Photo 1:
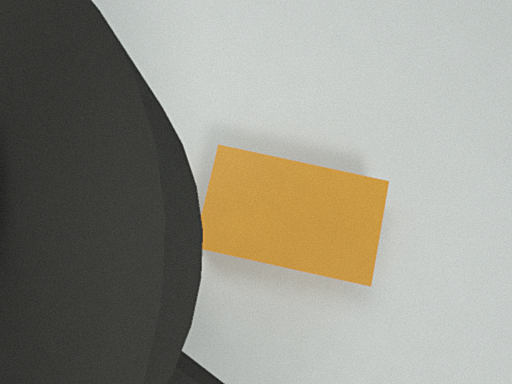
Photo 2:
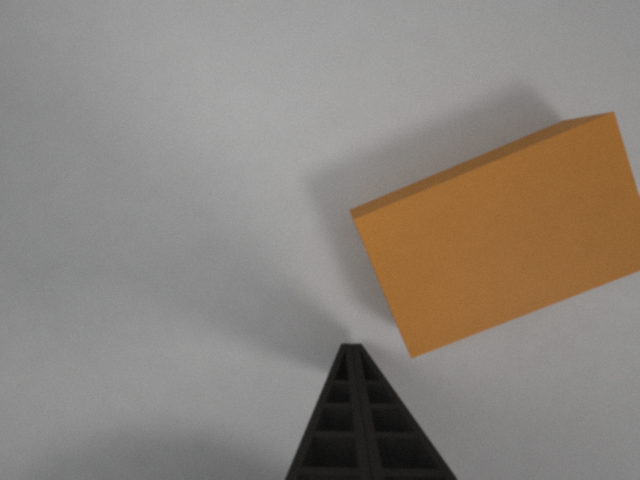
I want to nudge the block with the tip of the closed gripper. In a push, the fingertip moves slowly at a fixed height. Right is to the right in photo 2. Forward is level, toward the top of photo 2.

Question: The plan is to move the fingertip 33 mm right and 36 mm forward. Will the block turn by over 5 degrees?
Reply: No

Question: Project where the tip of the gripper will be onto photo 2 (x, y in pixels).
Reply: (449, 267)

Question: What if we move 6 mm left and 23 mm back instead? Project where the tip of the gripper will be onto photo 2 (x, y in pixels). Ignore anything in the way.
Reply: (334, 425)
